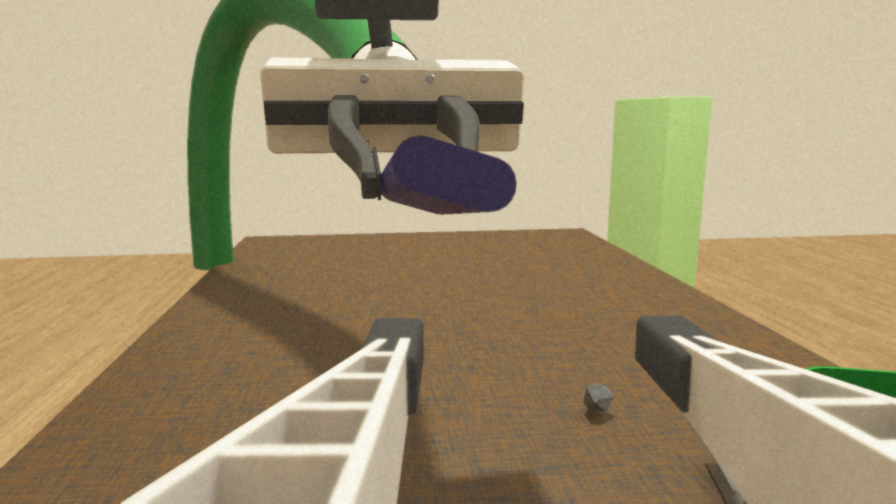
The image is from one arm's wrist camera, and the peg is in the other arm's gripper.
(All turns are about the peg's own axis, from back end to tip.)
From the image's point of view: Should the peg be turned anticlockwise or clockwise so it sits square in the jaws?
Anticlockwise

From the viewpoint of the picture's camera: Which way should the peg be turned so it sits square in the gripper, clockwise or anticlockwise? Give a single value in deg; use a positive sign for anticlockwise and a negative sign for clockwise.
17

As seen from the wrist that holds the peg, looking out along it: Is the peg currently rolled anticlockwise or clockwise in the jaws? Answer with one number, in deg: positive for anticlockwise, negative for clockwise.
17

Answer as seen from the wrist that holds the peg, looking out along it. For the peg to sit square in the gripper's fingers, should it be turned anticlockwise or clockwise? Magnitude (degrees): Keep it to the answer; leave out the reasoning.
17° clockwise
